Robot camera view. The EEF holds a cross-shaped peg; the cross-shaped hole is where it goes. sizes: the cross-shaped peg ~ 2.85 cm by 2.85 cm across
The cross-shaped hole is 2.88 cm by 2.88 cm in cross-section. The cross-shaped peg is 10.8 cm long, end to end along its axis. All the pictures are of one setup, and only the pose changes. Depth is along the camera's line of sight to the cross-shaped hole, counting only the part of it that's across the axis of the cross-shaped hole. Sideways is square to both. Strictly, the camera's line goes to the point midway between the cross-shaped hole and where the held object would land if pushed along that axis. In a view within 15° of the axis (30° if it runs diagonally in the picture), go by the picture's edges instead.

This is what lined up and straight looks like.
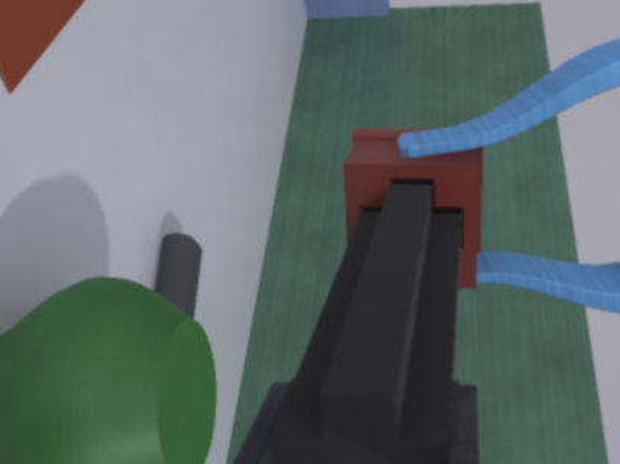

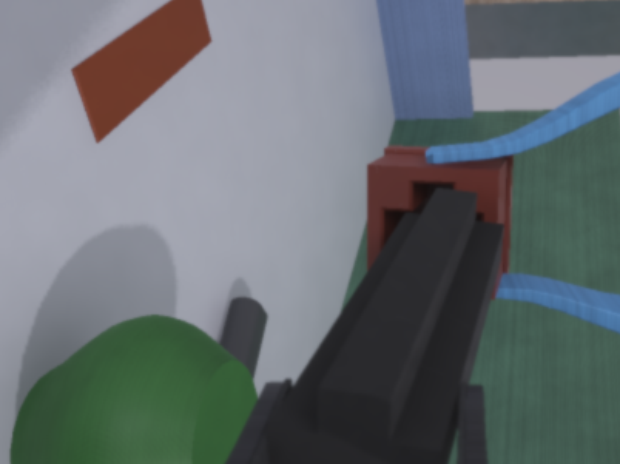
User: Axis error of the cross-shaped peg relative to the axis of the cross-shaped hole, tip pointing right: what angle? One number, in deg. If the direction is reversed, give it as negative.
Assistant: 0.7

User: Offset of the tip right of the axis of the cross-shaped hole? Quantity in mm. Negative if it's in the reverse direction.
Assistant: 7

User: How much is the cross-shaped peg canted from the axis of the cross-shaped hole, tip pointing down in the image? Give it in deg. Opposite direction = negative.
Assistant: -7.6

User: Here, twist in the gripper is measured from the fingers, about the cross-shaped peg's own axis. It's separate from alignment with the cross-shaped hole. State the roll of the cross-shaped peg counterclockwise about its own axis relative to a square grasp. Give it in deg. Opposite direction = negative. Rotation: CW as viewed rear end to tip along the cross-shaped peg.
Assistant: -3.6

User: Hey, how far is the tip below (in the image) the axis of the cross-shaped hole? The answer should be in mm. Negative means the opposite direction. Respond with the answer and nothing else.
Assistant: 1

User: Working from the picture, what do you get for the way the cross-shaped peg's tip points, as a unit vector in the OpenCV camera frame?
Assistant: [0.12, -0.36, 0.93]

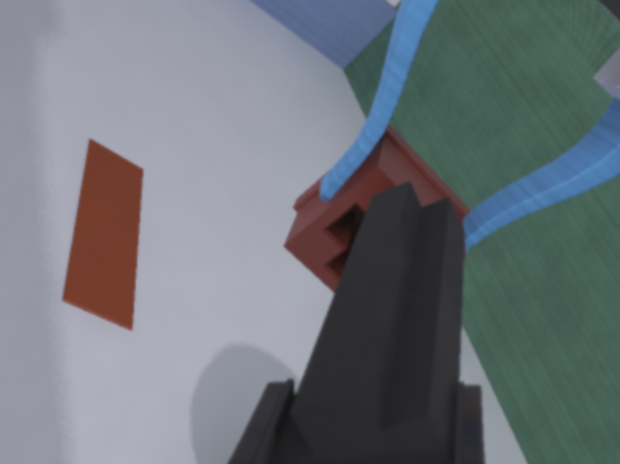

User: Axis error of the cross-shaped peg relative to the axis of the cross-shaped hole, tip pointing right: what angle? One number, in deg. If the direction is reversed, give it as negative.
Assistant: 2.5

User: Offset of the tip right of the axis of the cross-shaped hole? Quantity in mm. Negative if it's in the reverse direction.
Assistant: 10

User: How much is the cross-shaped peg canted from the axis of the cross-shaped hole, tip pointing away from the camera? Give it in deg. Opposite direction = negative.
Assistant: 3.8

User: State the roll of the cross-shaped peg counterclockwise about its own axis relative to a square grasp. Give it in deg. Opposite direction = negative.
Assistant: 22.8

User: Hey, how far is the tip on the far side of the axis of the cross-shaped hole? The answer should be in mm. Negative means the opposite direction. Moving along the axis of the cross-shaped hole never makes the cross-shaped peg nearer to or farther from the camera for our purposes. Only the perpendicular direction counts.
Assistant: -10

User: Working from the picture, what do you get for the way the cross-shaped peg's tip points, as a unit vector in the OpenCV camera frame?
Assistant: [0.00, -0.38, 0.93]

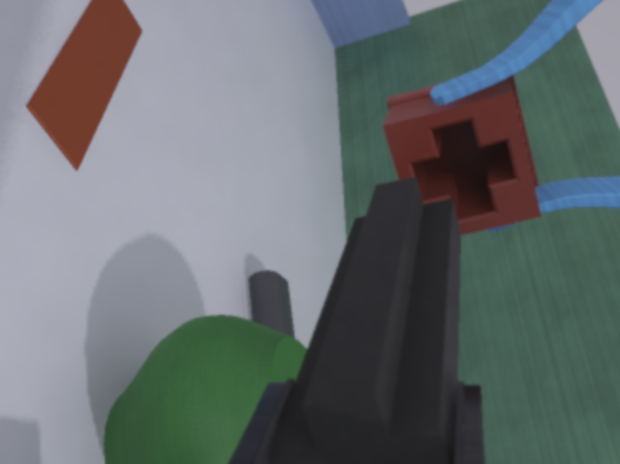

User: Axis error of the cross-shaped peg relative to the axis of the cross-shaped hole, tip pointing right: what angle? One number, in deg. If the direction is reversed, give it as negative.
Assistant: -0.6

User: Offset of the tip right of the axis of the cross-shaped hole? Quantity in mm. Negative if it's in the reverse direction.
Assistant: -14

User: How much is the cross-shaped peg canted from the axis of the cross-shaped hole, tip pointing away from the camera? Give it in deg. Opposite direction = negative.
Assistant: -0.9

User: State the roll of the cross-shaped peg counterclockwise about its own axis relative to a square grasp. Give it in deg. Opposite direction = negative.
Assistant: 13.0

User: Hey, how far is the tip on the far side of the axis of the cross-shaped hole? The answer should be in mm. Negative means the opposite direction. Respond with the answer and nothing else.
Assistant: 15

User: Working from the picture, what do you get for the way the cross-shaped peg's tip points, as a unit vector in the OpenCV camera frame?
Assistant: [-0.01, -0.39, 0.92]

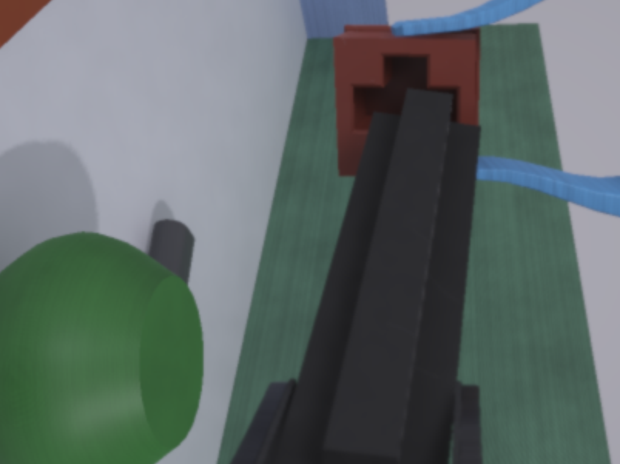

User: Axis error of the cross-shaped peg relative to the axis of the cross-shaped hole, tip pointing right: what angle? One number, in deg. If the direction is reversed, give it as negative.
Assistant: 3.4

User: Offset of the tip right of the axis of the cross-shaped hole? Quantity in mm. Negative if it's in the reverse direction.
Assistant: 6

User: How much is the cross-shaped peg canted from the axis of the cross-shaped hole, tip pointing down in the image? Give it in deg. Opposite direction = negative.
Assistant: -23.3

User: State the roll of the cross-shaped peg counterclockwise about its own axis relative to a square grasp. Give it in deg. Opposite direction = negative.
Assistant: -5.6

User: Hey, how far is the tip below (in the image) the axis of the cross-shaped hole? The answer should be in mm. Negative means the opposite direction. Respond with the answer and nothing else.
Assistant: 6

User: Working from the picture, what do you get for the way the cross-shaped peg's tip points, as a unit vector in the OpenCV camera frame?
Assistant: [0.06, -0.67, 0.74]

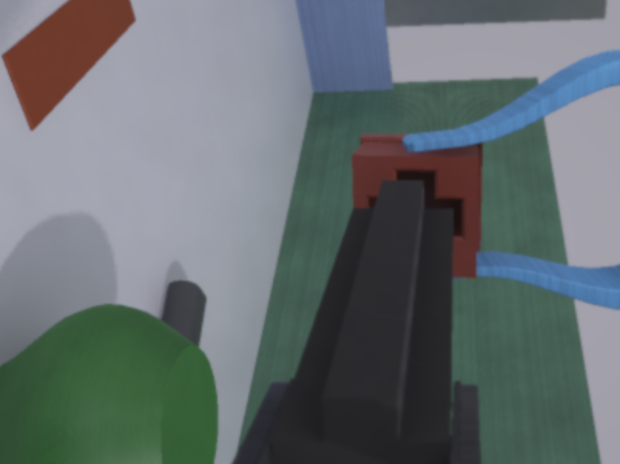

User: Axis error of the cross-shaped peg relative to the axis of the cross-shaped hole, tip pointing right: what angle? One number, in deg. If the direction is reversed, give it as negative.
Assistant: -1.2

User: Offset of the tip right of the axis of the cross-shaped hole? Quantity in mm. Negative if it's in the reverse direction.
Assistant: -2

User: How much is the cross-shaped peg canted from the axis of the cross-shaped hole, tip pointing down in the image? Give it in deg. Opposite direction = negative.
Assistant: -7.1

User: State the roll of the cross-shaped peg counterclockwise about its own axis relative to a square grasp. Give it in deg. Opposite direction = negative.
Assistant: -0.1

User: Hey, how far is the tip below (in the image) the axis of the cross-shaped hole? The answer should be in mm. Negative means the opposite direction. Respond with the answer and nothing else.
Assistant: -1

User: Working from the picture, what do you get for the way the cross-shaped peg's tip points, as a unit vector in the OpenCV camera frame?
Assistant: [-0.03, -0.39, 0.92]

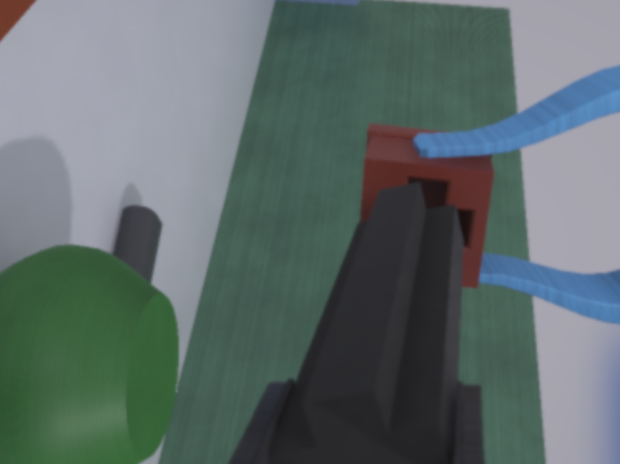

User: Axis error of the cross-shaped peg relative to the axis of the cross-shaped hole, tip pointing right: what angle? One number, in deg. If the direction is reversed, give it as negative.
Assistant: 2.5

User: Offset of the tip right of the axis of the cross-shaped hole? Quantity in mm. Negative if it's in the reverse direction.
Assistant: -3

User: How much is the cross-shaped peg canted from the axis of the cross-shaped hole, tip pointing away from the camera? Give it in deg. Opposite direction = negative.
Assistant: 0.1

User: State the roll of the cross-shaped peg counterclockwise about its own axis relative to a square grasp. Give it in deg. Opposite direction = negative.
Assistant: 12.5

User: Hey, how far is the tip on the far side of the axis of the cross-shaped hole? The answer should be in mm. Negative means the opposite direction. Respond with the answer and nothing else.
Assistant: -2

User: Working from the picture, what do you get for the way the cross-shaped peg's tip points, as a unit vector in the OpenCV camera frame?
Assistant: [0.00, -0.37, 0.93]

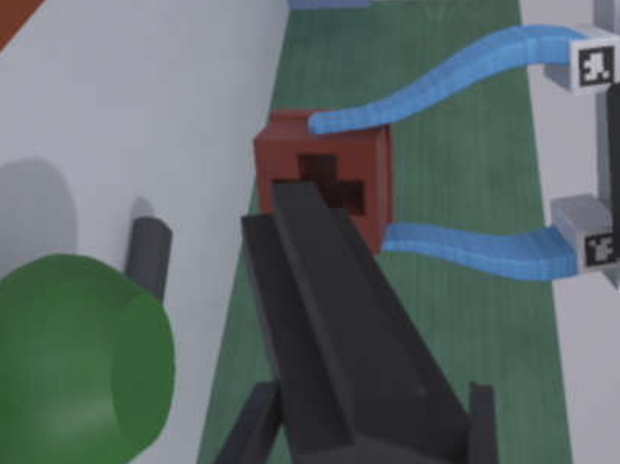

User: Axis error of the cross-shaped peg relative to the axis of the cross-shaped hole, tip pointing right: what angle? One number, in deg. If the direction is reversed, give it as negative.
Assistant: -17.5

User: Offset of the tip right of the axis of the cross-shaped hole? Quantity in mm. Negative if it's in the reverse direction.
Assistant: -1

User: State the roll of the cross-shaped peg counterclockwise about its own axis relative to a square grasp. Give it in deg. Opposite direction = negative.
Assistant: -1.6

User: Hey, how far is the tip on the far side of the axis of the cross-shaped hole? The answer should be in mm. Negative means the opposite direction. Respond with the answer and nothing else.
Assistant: -1

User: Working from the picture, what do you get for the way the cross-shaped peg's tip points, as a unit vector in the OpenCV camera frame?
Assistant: [-0.34, -0.38, 0.86]
